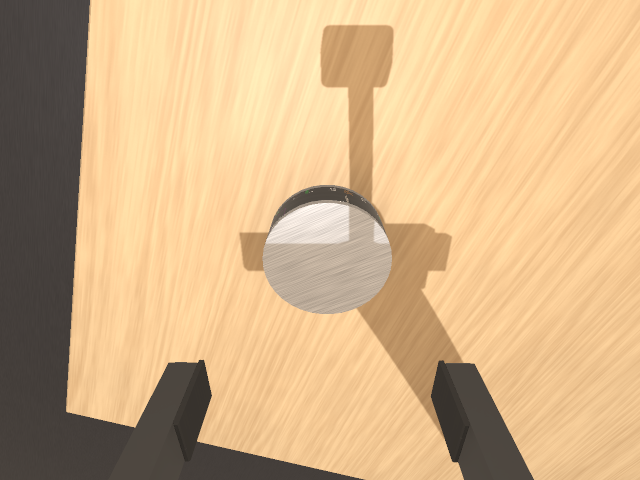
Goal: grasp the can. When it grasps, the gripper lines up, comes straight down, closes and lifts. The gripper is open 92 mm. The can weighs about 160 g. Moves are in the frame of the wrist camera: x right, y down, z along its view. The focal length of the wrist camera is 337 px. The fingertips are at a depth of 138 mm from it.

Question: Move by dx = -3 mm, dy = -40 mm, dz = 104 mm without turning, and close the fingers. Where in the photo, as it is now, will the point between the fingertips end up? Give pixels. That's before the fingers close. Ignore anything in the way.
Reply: (315, 262)

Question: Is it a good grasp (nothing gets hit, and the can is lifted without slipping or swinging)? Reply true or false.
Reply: false

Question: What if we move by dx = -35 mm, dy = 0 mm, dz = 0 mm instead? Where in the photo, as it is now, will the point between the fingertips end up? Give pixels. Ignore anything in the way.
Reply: (236, 378)

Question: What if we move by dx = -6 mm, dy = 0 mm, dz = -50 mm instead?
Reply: (296, 457)
